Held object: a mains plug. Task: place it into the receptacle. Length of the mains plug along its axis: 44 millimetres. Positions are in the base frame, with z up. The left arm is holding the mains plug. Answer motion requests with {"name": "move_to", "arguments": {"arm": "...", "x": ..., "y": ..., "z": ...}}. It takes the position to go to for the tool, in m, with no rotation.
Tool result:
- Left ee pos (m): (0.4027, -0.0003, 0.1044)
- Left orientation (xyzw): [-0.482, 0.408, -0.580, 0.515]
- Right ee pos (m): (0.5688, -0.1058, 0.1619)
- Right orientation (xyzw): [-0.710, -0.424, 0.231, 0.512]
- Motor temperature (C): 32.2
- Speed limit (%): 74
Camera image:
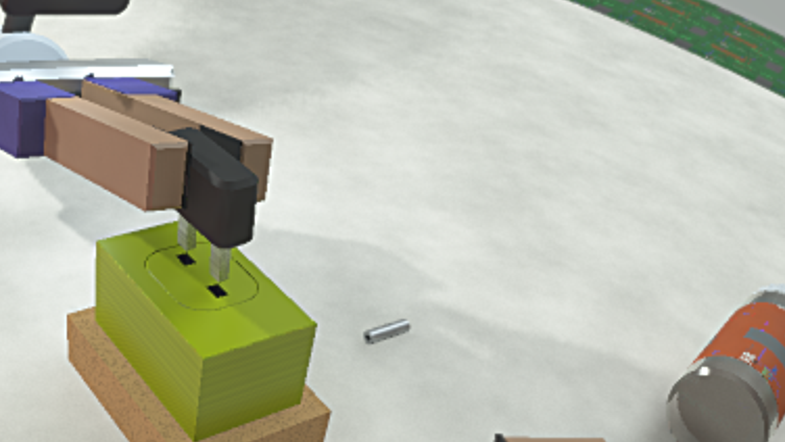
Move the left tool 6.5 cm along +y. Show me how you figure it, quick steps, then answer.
Now at (0.4027, -0.0003, 0.1044)
Move by (0.0000, 0.0650, 0.0000)
x: 0.4027 + 0.0000 = 0.4027
y: -0.0003 + 0.0650 = 0.0647
z: 0.1044 + 0.0000 = 0.1044
Answer: {"name": "move_to", "arguments": {"arm": "left", "x": 0.4027, "y": 0.0647, "z": 0.1044}}

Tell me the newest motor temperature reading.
32.2 C
